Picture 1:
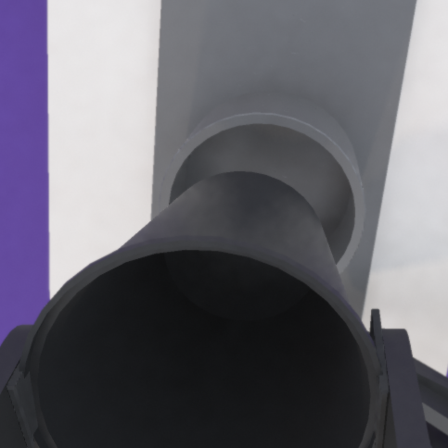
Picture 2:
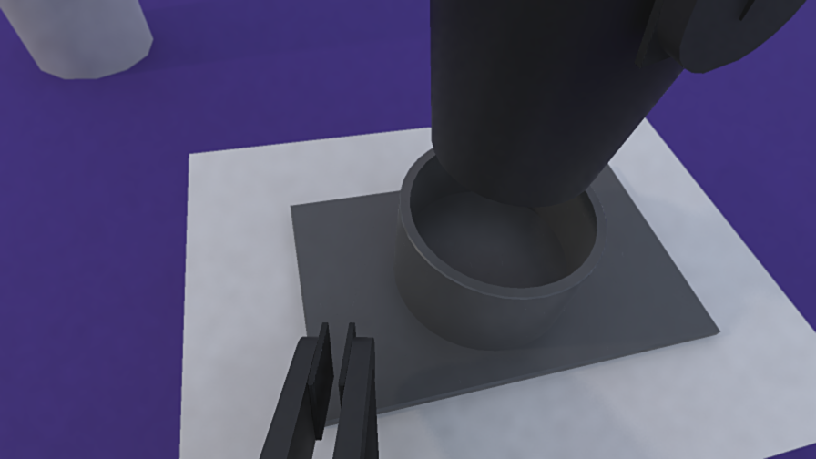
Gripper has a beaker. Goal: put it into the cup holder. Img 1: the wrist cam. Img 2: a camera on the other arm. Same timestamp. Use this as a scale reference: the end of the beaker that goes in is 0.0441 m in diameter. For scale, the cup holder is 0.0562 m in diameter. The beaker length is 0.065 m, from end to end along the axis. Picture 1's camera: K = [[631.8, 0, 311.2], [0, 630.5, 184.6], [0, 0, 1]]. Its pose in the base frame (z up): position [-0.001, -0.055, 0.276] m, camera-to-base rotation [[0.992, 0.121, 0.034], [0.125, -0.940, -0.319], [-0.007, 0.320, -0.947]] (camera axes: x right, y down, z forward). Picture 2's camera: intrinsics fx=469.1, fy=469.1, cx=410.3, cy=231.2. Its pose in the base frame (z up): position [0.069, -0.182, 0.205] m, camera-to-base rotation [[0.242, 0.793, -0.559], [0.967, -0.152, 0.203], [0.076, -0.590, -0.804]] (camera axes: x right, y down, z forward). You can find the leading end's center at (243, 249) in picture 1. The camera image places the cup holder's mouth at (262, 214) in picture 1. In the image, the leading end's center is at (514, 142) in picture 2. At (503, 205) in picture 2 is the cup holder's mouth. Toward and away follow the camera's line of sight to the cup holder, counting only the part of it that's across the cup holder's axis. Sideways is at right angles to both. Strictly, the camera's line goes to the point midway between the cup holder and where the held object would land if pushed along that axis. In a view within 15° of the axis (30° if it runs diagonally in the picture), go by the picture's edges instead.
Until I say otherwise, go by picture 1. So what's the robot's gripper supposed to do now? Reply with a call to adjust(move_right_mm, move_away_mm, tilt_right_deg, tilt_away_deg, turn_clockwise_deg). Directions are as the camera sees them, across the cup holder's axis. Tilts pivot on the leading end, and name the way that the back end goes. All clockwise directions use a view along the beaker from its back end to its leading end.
adjust(2.8, -1.8, 0, 0, 0)
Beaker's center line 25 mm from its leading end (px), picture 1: (231, 295)
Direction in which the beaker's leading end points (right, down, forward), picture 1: [0.00, -0.32, 0.95]
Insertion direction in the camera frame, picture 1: [0.01, -0.32, 0.95]
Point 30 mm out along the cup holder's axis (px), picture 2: (531, 128)
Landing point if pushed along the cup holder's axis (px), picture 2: (495, 198)
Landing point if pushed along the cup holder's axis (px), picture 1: (251, 217)
